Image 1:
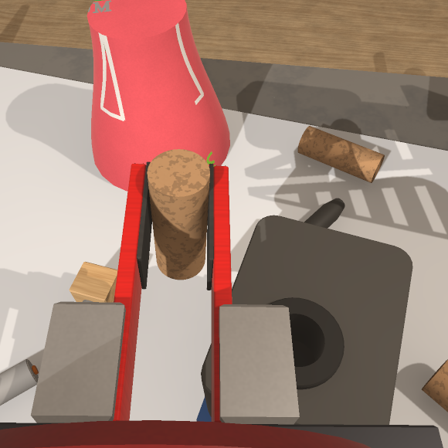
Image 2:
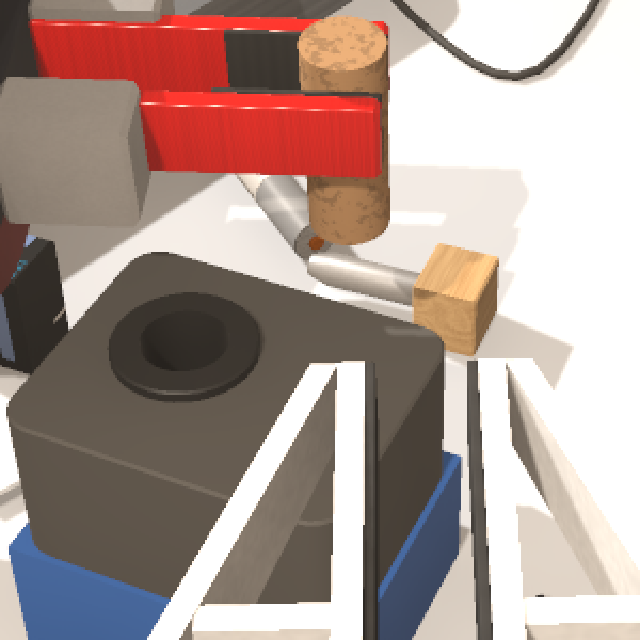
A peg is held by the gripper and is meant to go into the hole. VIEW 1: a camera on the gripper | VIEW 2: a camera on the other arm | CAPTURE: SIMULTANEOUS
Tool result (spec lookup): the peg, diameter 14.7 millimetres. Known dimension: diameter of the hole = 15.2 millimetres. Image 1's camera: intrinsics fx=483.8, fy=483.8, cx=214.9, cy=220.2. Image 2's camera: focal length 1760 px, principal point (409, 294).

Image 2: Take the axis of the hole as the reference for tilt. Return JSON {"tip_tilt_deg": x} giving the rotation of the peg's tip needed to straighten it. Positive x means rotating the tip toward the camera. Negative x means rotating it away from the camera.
{"tip_tilt_deg": 5}
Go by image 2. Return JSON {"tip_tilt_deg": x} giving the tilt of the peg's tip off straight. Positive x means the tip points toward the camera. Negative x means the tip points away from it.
{"tip_tilt_deg": -5}
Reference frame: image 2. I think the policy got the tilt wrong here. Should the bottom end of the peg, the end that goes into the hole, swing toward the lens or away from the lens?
toward
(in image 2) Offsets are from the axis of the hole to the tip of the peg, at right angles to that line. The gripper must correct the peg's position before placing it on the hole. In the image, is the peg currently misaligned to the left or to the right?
To the right
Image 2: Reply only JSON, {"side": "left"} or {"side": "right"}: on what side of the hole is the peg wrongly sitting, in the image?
{"side": "right"}
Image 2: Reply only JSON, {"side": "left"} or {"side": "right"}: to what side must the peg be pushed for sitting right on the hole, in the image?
{"side": "left"}
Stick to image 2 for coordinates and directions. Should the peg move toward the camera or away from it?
toward
